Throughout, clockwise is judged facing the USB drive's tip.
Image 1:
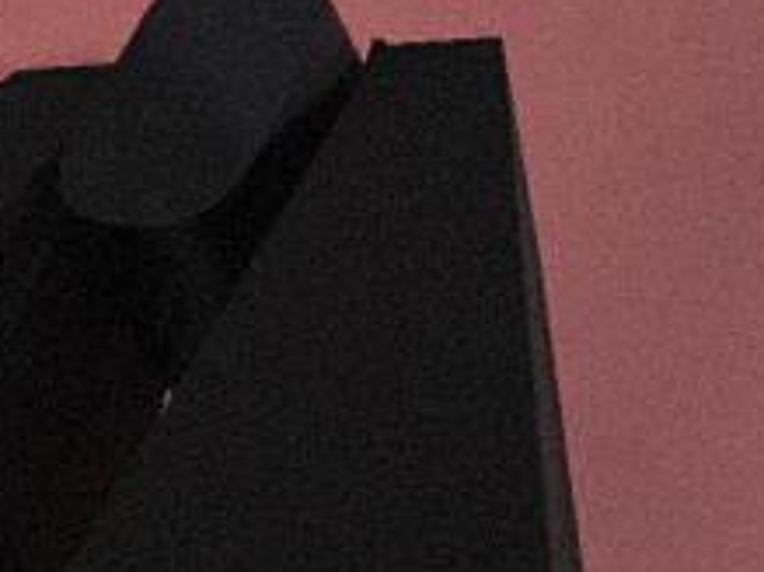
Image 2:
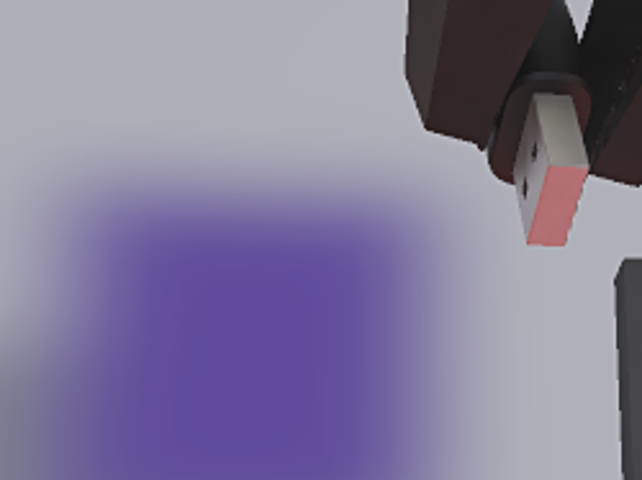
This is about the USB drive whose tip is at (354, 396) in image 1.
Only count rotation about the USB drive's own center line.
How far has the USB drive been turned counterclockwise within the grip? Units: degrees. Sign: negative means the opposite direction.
13
